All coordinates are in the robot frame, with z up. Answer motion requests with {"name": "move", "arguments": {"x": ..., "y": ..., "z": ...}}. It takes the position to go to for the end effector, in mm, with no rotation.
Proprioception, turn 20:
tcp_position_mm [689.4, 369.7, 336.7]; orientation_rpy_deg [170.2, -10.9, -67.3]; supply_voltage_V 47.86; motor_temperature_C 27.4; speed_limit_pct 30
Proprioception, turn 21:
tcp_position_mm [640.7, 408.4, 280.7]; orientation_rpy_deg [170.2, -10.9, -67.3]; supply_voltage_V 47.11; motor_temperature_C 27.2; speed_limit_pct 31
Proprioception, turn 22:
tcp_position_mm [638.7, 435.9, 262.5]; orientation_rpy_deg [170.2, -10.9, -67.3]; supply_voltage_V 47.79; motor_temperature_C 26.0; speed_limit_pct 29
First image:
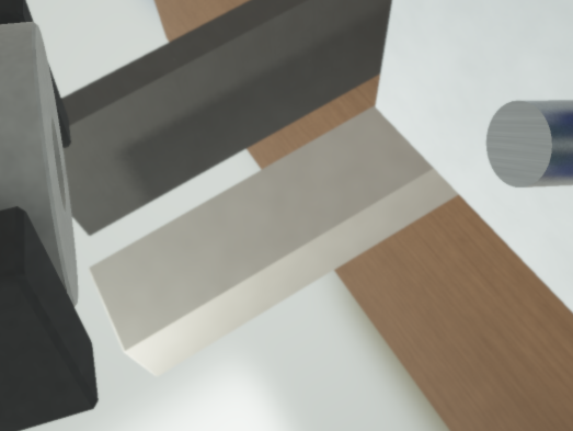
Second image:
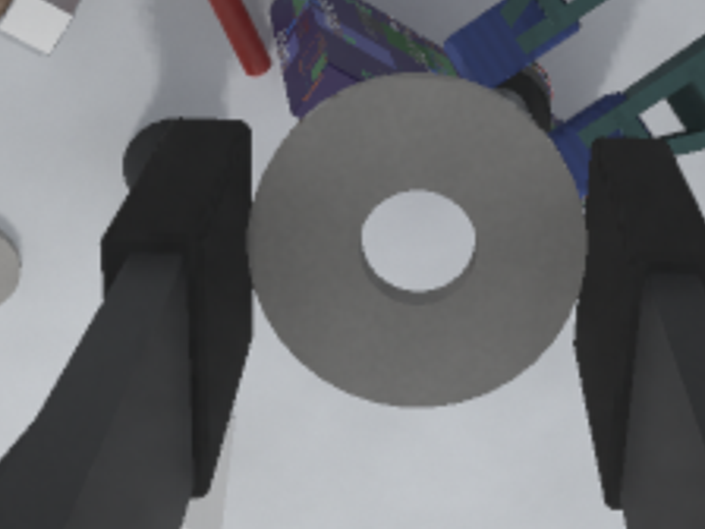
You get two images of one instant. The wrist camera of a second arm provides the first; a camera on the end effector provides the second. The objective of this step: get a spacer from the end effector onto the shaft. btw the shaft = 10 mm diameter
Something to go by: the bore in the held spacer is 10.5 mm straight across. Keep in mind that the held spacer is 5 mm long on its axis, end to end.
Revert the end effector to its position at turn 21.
{"name": "move", "arguments": {"x": 640.7, "y": 408.4, "z": 280.7}}

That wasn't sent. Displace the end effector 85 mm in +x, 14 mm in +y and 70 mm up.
{"name": "move", "arguments": {"x": 723.7, "y": 449.9, "z": 332.5}}
